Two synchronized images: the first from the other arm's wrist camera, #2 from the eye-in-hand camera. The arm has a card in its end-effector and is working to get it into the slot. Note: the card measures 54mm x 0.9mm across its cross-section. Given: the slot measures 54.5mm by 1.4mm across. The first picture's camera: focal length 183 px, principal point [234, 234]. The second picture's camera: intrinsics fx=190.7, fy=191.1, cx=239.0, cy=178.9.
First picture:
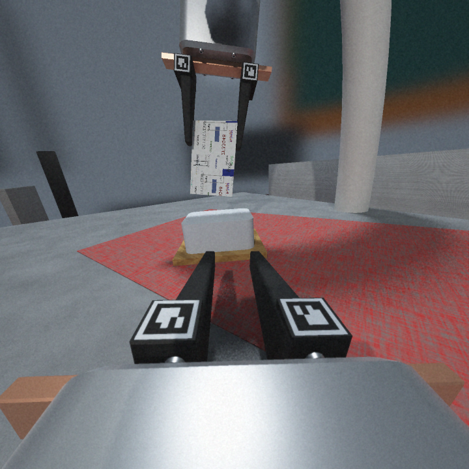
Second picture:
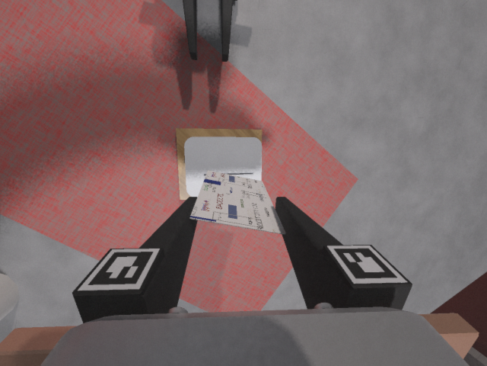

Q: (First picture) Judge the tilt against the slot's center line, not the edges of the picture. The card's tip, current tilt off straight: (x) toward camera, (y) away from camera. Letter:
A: x
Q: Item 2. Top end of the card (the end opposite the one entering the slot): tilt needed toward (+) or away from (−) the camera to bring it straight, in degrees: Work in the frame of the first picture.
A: 9°
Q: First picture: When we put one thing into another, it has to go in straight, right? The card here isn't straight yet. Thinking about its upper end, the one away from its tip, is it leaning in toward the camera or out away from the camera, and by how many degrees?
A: Out away from the camera, 9 degrees.
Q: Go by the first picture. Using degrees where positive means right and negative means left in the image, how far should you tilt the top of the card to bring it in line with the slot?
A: -9°
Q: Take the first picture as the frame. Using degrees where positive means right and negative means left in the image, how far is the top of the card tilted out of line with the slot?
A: 9°
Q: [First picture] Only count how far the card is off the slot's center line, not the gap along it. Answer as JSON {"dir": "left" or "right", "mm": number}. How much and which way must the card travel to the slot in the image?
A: {"dir": "right", "mm": 2.4}
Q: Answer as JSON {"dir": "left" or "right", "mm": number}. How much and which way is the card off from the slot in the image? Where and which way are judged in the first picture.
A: {"dir": "left", "mm": 2.4}
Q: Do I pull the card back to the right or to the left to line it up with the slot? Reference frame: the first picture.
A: right
